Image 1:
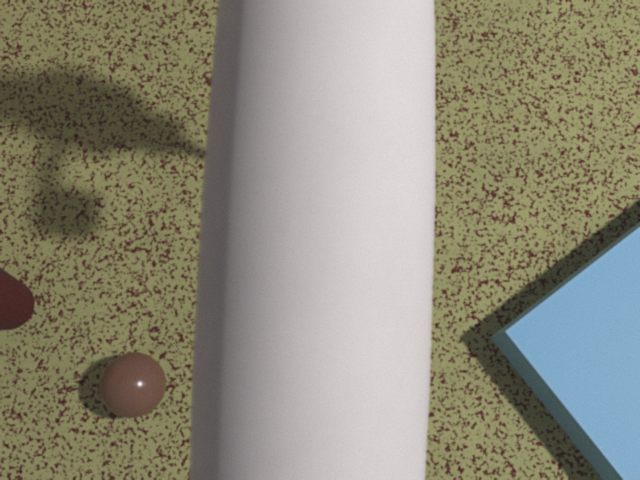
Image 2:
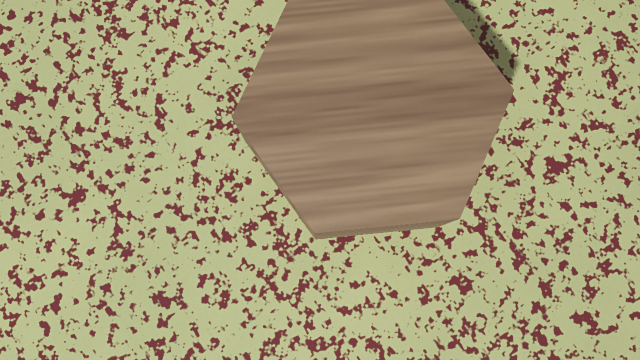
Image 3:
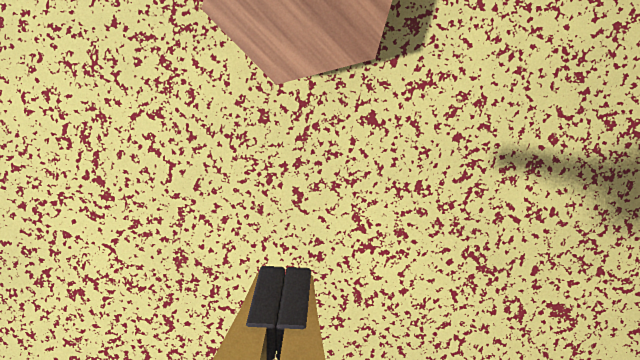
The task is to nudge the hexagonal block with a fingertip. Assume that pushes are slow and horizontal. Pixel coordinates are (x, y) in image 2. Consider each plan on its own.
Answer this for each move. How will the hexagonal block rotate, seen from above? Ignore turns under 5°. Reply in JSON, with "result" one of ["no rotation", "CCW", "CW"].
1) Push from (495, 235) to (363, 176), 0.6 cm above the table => {"result": "CW"}
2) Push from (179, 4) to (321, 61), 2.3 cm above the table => {"result": "CW"}
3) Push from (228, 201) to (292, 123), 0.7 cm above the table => {"result": "CW"}
